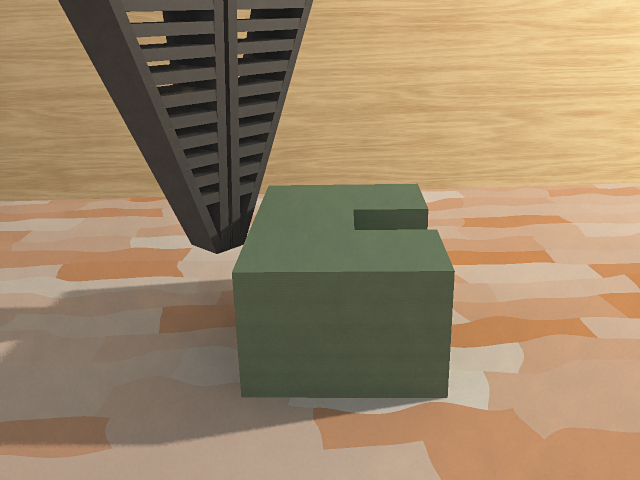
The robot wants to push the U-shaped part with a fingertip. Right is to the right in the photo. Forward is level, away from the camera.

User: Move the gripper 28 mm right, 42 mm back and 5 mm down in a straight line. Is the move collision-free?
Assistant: No.
